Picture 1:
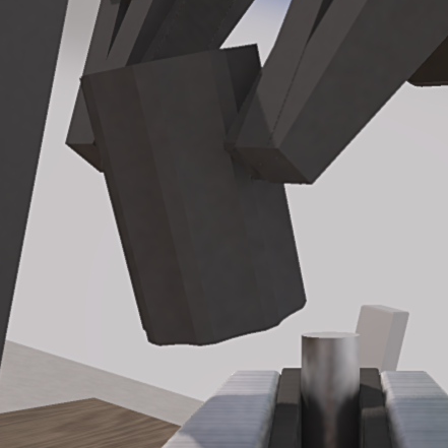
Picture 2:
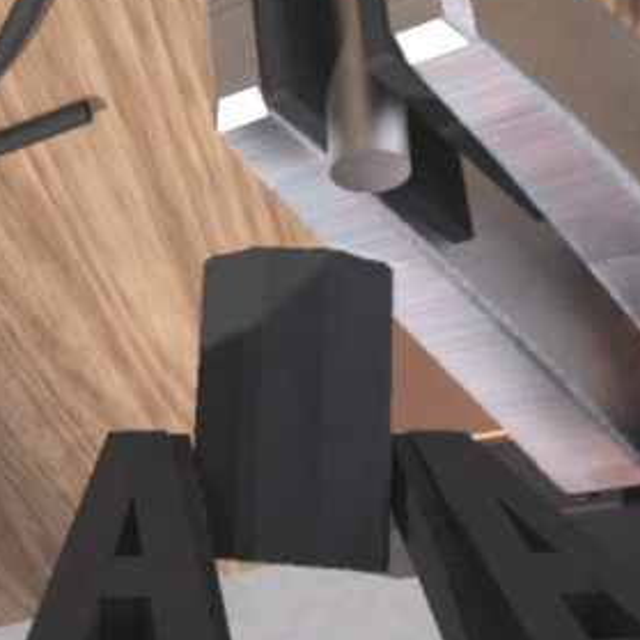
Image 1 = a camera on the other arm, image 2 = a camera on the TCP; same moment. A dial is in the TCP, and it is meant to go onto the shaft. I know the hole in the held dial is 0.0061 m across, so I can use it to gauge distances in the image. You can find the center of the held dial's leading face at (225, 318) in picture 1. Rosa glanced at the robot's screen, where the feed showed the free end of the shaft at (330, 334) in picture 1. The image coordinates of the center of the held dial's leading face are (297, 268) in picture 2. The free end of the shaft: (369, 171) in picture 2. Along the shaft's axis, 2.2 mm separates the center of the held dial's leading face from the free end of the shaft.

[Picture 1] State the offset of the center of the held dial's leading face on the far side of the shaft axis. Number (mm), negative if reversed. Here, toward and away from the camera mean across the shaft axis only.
-6.2
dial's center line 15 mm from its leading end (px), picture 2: (290, 459)
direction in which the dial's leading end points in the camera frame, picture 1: [0.18, 0.94, 0.29]
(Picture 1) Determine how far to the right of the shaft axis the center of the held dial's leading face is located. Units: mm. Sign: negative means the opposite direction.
-10.0
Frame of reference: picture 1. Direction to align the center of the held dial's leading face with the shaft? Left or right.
right
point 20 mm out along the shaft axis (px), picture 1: (330, 129)
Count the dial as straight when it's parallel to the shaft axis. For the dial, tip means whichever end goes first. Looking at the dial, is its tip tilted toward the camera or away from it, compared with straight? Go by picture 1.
away
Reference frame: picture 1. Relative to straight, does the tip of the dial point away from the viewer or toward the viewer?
away
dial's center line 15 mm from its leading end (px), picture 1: (188, 154)
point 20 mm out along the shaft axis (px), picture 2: (386, 432)
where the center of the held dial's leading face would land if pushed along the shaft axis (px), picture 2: (296, 245)
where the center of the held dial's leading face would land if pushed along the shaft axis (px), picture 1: (225, 341)
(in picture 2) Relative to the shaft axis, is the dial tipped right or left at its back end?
left
